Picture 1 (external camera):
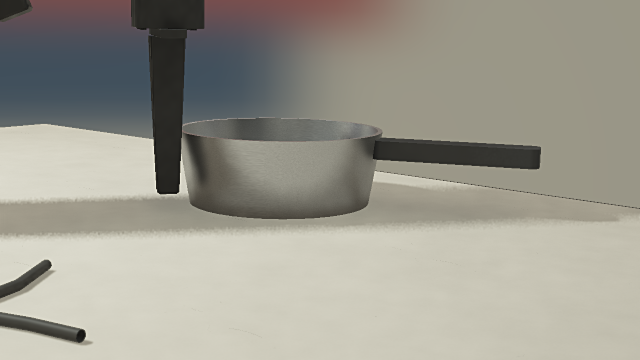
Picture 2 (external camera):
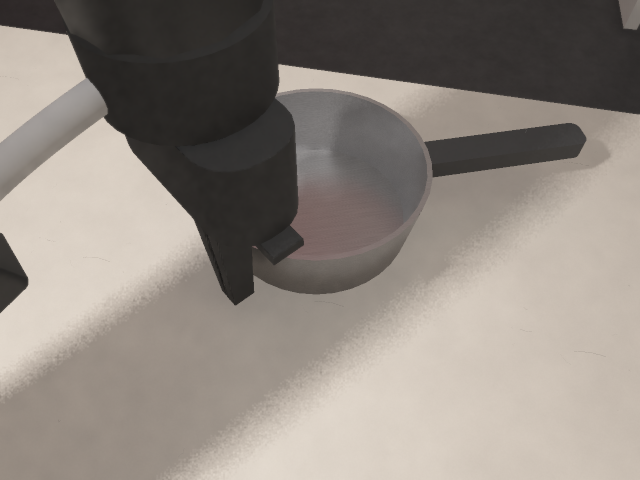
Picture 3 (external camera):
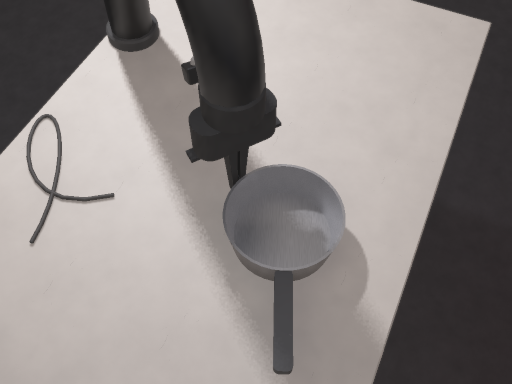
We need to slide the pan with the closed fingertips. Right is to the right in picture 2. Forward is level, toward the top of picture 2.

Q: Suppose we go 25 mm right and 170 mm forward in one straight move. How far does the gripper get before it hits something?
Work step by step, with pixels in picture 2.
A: Path of the gripper's tip: (238, 292) to (286, 117)
Height above the table: 13 mm to 13 mm
After 1 mm, a finger hits the pan at (234, 235).
Answer: About 1 mm
